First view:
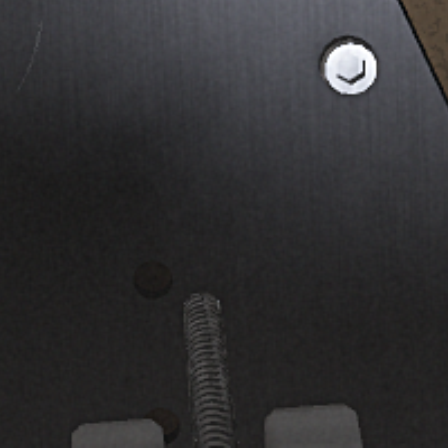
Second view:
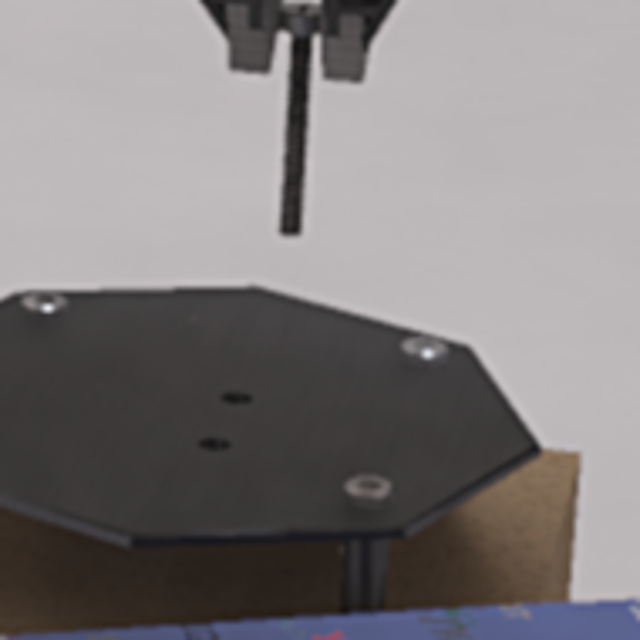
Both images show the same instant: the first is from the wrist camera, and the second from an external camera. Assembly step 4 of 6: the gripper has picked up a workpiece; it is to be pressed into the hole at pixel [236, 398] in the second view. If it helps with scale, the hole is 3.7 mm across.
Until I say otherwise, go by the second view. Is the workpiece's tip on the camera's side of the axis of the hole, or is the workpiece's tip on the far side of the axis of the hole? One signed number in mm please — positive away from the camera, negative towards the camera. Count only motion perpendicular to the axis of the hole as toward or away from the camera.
6.0

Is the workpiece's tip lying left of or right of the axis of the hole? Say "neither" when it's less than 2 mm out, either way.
Right

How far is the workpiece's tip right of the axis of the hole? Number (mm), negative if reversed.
5.0

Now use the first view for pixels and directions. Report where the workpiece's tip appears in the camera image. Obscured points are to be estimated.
[202, 309]

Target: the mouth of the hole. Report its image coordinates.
[152, 280]

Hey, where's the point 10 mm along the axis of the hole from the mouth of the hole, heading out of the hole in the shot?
[153, 337]

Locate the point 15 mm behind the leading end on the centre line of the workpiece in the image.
[213, 426]

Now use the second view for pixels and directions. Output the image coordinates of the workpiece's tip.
[290, 233]

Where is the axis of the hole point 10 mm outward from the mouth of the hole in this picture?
[241, 316]

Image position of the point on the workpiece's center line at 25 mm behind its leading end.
[302, 25]

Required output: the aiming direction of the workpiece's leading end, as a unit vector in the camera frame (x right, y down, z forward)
[-0.04, 0.96, 0.27]

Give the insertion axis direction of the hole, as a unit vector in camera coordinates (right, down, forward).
[-0.04, 0.96, 0.27]

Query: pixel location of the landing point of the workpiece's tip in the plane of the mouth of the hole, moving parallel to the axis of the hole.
[281, 381]

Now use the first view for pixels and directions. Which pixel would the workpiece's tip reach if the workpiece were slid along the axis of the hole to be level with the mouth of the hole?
[192, 208]

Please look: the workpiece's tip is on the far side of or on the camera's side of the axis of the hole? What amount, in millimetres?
Camera's side, 6.7 mm

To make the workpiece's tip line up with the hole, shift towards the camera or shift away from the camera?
Away

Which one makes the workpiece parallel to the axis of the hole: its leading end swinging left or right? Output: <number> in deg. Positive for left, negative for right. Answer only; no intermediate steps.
0

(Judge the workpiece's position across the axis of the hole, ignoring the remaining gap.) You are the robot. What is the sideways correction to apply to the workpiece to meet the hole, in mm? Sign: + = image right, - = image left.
-4.0 mm

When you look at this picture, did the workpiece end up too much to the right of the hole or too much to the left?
right
